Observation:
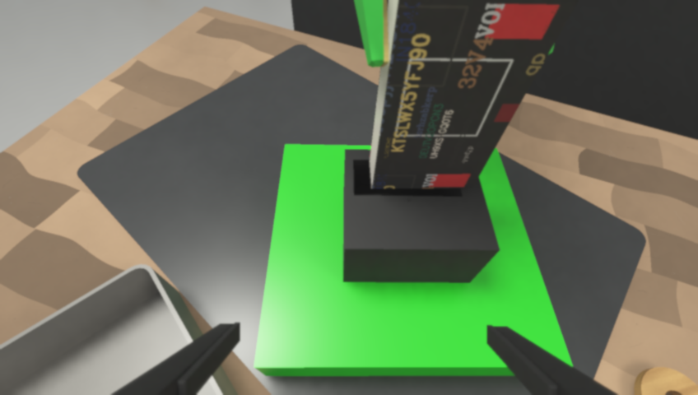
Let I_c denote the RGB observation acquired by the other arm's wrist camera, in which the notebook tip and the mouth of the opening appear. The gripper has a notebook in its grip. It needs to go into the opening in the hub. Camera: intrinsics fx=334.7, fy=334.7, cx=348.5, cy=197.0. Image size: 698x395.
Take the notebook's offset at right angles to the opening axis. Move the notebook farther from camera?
No
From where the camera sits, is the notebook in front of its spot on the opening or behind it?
behind
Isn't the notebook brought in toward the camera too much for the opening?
No
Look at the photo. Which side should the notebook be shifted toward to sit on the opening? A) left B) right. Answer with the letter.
A
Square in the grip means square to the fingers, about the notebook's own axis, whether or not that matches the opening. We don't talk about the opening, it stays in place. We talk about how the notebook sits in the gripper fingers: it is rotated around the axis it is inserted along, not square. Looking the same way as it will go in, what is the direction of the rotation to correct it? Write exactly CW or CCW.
CCW
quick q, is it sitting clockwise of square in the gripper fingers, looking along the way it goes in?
yes
